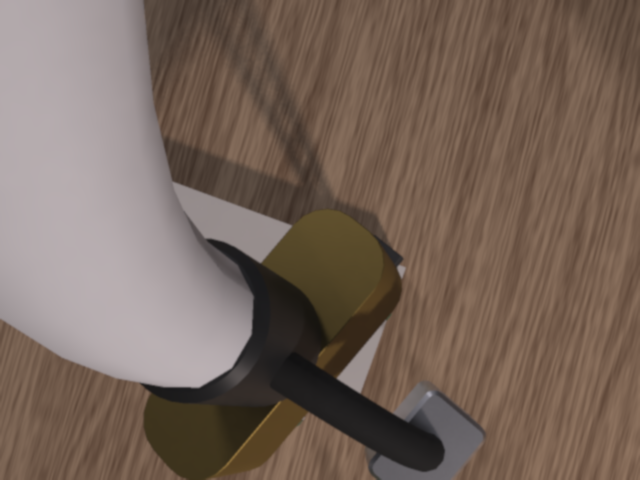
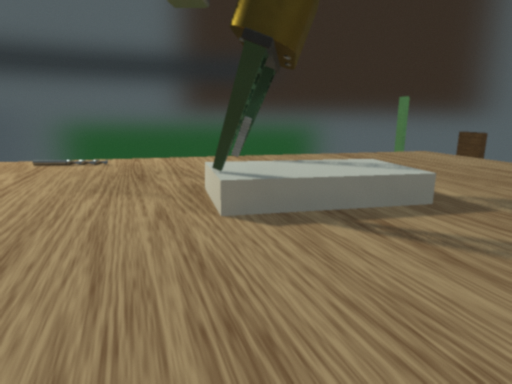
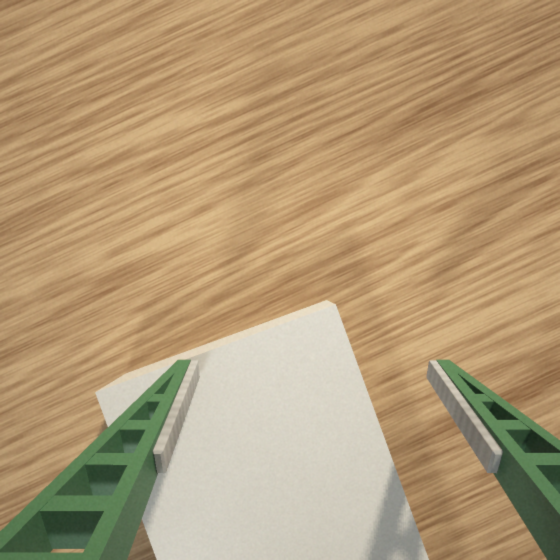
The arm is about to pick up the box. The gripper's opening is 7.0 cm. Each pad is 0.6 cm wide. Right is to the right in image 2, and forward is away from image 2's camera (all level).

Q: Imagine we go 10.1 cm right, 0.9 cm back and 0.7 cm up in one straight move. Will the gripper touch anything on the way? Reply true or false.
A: false
